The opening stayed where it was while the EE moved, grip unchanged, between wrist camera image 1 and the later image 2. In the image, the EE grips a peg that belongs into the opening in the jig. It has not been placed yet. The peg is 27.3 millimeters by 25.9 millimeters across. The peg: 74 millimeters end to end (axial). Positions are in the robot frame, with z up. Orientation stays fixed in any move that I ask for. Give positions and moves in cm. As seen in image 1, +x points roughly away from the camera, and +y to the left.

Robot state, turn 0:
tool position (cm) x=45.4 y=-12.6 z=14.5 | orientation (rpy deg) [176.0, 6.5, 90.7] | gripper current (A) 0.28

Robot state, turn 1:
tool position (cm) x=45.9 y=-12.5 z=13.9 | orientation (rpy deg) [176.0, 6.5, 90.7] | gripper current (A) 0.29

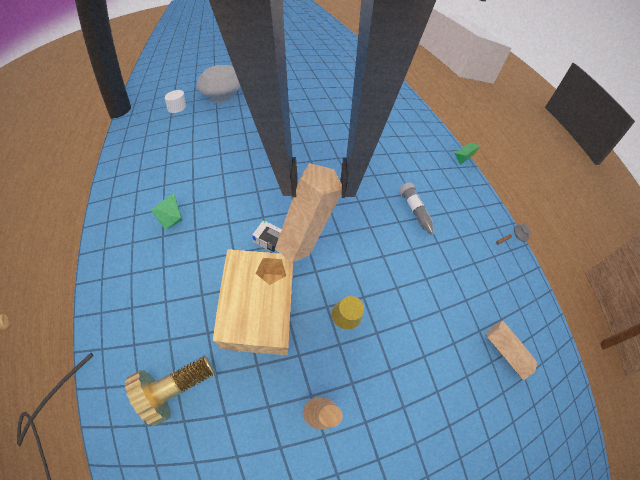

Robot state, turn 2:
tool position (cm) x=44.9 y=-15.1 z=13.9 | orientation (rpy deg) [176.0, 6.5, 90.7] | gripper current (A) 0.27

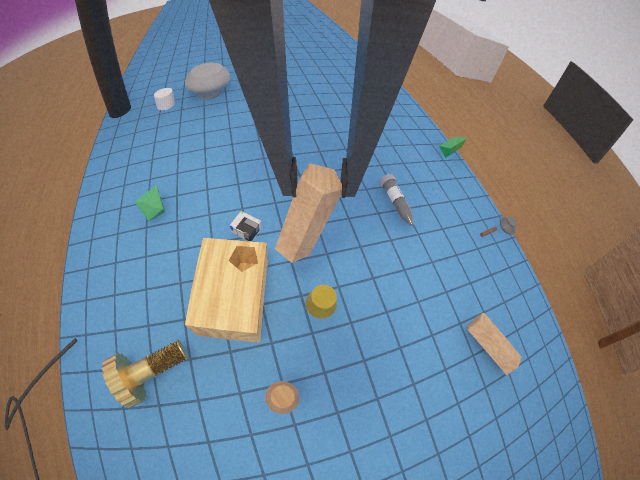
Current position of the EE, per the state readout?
x=44.9 y=-15.1 z=13.9
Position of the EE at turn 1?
x=45.9 y=-12.5 z=13.9
